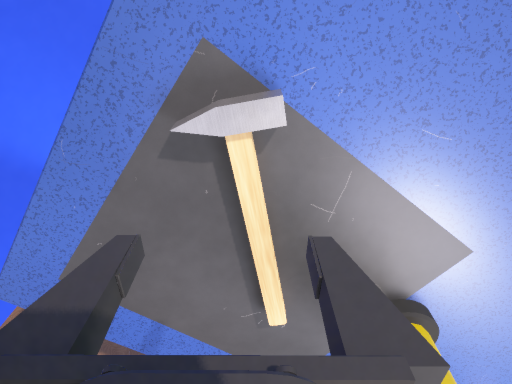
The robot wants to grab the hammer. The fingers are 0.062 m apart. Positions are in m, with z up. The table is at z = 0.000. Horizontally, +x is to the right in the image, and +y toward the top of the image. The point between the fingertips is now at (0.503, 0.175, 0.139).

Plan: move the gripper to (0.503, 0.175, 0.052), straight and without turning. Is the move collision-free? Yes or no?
Yes

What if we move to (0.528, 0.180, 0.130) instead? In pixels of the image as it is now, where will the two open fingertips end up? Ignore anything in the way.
(211, 220) and (366, 221)

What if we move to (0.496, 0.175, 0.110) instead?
(147, 203) and (282, 204)

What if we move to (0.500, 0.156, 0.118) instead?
(157, 248) and (289, 249)

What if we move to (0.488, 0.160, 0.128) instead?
(123, 256) and (266, 257)

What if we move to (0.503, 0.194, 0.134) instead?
(137, 194) and (309, 195)

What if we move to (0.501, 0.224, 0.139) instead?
(105, 117) and (313, 119)

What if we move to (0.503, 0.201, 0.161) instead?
(100, 223) and (326, 225)

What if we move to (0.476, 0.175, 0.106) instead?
(108, 198) and (239, 200)
